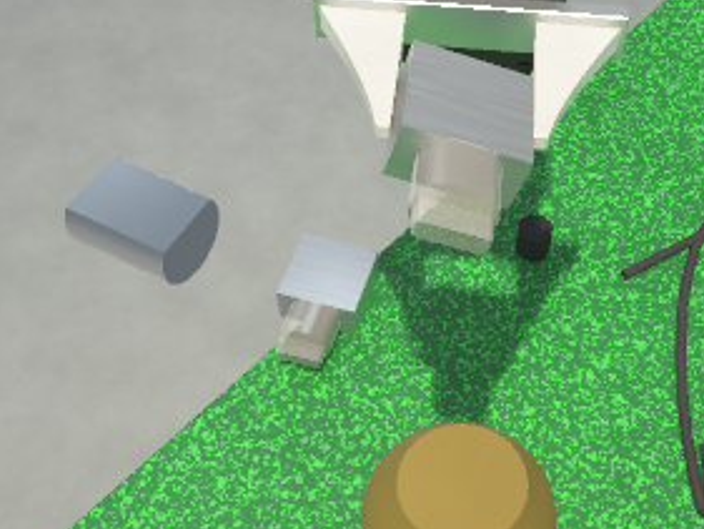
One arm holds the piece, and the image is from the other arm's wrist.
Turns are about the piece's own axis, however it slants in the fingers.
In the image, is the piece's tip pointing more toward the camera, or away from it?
toward
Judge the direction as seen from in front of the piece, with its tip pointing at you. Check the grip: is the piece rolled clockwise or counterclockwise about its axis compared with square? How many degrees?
clockwise, 17 degrees
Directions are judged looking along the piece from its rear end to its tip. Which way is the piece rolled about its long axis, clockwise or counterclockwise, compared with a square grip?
counterclockwise
